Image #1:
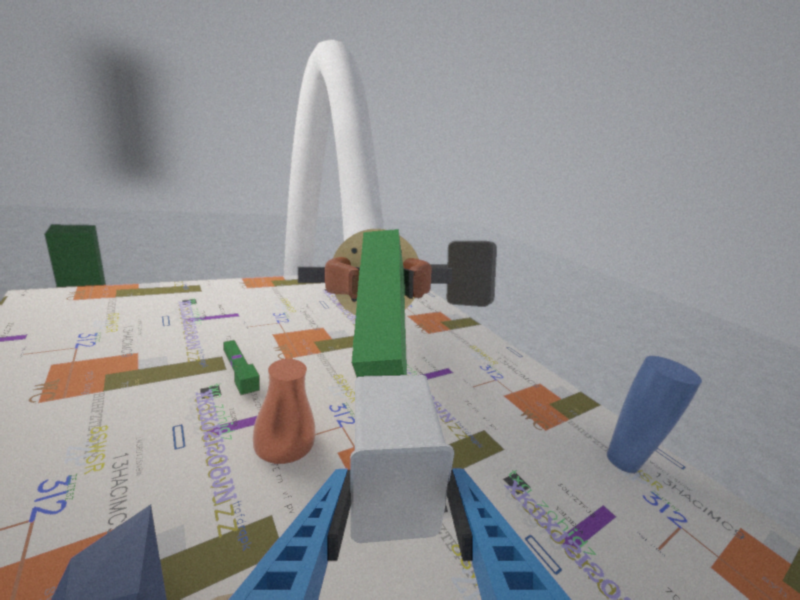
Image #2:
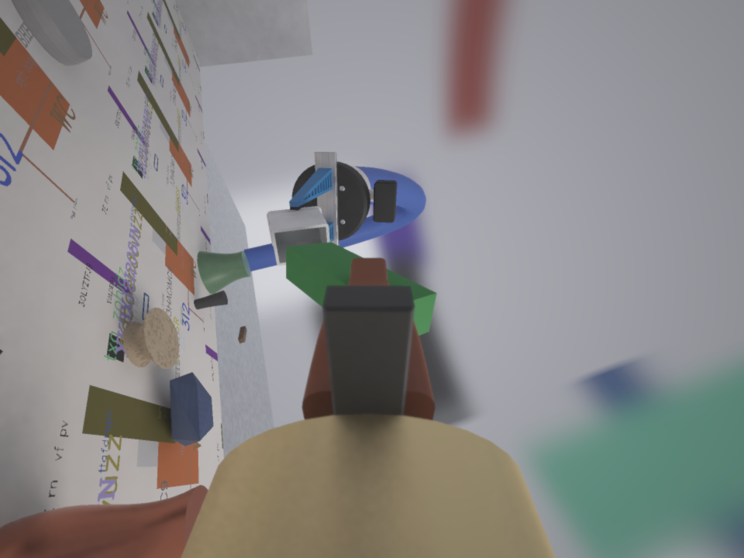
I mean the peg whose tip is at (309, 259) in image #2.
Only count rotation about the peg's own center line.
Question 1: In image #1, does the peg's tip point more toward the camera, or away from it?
Toward
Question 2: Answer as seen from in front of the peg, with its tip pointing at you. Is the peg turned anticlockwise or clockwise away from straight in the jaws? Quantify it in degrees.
Anticlockwise, 11°
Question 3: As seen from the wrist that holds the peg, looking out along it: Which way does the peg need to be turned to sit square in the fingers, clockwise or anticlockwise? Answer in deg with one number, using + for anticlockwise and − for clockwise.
11
